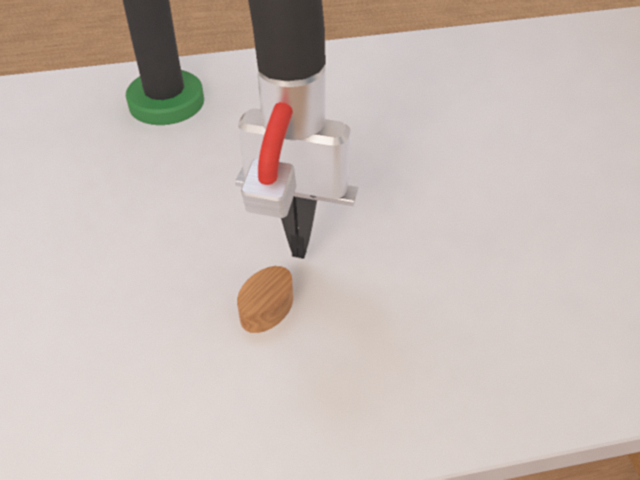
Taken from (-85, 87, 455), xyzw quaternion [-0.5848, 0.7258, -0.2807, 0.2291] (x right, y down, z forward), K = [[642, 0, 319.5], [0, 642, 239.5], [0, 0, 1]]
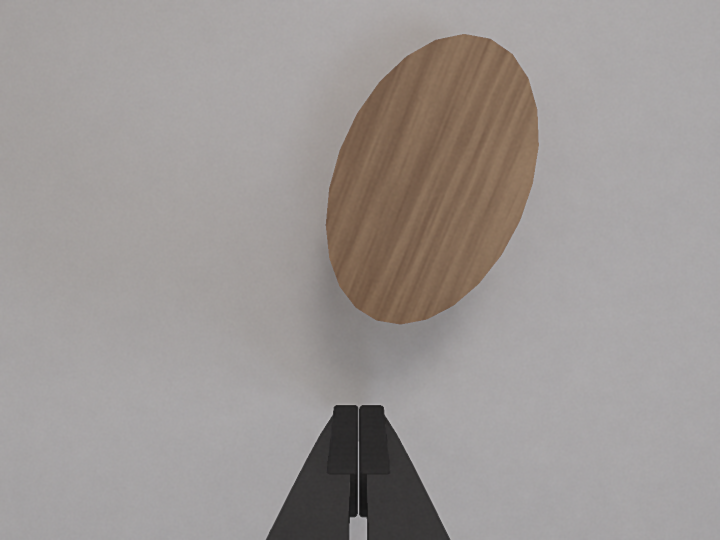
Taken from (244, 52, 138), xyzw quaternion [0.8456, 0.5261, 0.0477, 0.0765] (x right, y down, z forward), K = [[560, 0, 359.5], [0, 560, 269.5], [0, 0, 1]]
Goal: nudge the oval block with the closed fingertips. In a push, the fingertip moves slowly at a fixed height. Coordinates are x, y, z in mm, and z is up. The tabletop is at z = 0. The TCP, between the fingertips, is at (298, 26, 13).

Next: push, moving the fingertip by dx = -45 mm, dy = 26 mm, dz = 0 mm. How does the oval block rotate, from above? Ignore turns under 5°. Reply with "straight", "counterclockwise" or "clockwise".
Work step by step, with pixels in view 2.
The push goes from (358, 423) to (374, 203).
In view 2, it goes mostly up.
The center of mass is at (423, 183).
The push's line passes left of the center of mass.
Pushing up, left of the center of mass, turns it clockwise.
Answer: clockwise
